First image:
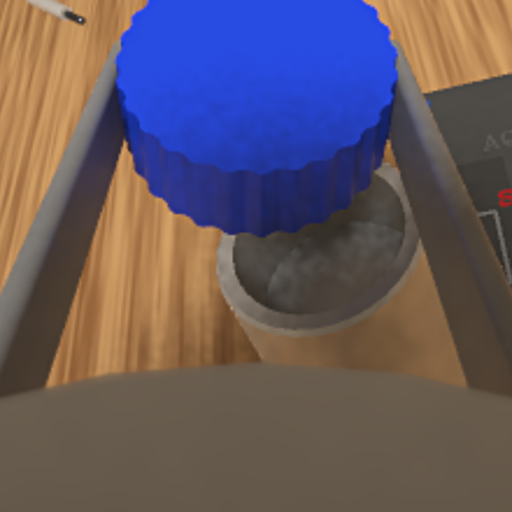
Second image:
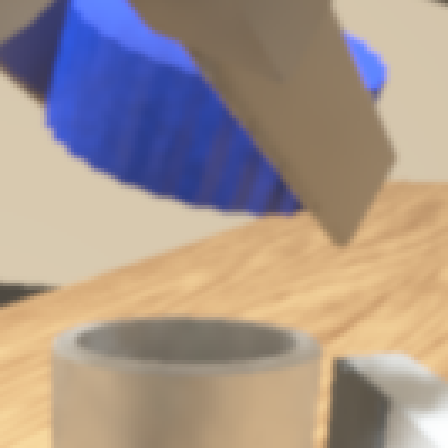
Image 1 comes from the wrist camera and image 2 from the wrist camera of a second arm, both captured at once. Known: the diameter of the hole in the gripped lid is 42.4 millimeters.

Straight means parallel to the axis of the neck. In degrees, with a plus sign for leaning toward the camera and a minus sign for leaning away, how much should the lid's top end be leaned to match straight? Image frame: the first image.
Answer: -15°

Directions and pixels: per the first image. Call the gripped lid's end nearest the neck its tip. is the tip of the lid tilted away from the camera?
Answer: yes

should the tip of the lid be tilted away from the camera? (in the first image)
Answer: no

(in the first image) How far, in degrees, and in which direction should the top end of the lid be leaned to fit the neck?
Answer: 16° to the left

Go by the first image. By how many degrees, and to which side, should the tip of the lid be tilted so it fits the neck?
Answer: 16° to the right

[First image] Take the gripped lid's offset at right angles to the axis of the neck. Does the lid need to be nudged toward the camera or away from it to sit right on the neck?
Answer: Toward it

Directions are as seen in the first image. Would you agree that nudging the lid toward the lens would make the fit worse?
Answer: No

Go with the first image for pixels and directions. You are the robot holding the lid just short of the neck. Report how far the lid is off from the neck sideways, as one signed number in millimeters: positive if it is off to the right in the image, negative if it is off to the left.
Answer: -0.8 mm

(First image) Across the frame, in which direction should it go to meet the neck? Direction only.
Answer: right
